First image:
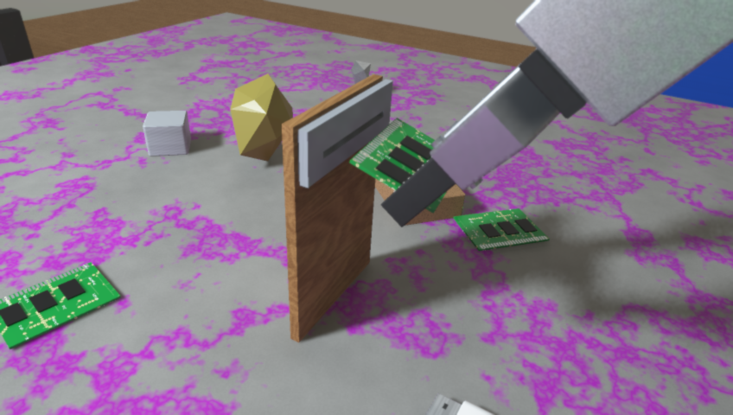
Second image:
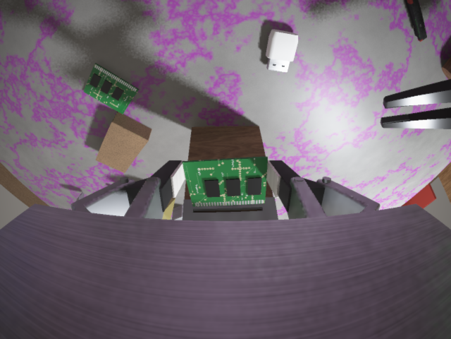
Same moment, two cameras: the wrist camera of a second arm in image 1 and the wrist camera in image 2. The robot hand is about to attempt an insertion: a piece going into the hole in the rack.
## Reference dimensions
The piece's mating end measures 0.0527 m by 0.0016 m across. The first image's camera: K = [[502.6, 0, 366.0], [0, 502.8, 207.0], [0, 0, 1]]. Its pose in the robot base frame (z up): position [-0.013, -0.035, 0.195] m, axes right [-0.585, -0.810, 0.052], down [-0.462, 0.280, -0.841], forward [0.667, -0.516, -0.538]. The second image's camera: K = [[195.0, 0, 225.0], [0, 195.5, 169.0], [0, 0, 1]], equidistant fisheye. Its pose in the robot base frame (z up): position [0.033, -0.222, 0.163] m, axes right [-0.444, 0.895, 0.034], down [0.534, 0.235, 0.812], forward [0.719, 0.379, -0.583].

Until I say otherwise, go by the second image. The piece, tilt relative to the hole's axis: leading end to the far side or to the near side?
near side
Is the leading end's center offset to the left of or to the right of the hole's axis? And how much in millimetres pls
0 mm
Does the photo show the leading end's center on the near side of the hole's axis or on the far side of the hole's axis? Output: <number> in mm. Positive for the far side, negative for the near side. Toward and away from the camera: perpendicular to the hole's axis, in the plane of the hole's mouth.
0
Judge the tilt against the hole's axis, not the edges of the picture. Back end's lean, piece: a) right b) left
b
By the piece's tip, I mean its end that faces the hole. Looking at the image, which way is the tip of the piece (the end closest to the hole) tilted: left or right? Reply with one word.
right
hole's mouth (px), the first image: (356, 132)
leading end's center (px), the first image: (375, 137)
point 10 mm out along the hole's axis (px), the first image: (375, 138)
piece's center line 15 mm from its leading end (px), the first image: (404, 155)
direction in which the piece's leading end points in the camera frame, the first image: [-0.84, -0.52, 0.12]
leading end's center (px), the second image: (228, 204)
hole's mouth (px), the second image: (228, 210)
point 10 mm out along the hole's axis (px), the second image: (228, 204)
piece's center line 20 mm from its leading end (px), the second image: (226, 183)
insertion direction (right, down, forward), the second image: [-0.01, 0.58, 0.81]
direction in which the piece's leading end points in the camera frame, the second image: [0.08, 0.82, 0.57]
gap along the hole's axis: 10 mm
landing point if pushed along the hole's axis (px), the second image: (228, 210)
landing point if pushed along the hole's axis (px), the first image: (356, 132)
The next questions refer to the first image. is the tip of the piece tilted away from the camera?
no
